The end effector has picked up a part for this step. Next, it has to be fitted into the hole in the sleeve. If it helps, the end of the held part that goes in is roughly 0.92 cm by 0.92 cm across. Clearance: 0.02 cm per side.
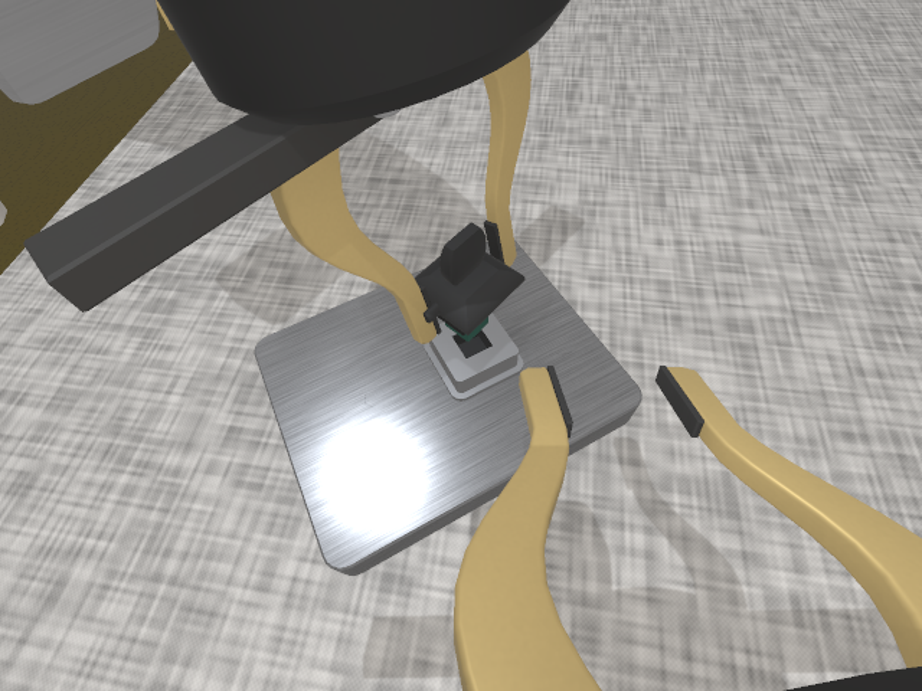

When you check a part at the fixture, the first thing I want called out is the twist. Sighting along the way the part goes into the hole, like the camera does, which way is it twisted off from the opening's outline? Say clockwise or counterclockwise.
counterclockwise
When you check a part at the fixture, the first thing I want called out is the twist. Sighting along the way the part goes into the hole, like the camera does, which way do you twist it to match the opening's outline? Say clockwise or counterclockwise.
clockwise
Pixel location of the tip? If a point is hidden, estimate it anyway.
[467, 327]
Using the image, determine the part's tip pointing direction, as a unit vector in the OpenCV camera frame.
[0.04, 0.52, 0.86]
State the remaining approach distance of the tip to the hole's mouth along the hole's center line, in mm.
7.3 mm
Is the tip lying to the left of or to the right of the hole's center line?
Left
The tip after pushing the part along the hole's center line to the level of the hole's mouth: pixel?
[467, 340]
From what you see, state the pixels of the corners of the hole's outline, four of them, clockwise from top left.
[451, 336], [478, 324], [493, 345], [466, 358]
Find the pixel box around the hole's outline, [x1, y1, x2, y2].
[451, 324, 493, 358]
